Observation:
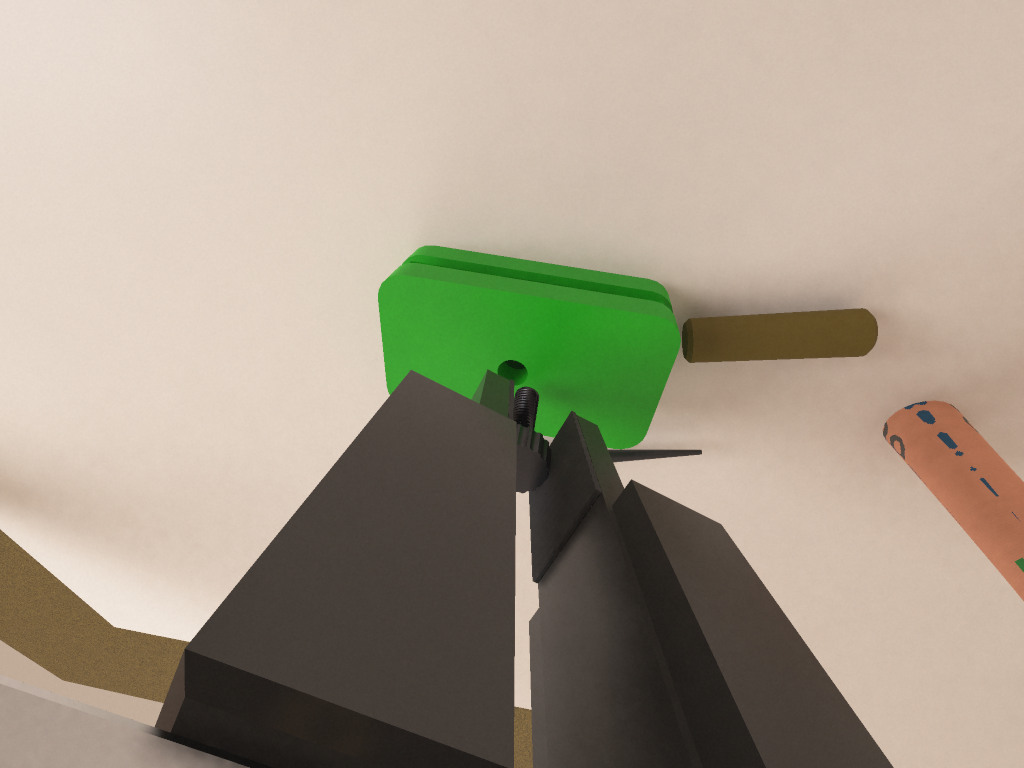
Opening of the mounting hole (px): [512, 373]
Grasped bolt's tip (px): [527, 395]
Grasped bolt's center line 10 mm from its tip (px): [521, 423]
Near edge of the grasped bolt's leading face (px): [529, 386]
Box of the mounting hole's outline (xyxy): [497, 360, 527, 385]
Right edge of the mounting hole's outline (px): [527, 377]
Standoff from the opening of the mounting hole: 3.9 mm
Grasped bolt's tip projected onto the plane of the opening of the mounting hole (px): [529, 386]

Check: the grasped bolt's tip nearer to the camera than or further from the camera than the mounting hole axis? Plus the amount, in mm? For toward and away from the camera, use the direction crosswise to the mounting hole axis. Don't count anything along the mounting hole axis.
Further, 2.6 mm

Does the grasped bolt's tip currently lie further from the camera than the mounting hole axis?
Yes

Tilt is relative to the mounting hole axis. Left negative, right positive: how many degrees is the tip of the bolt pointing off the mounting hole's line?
-2°
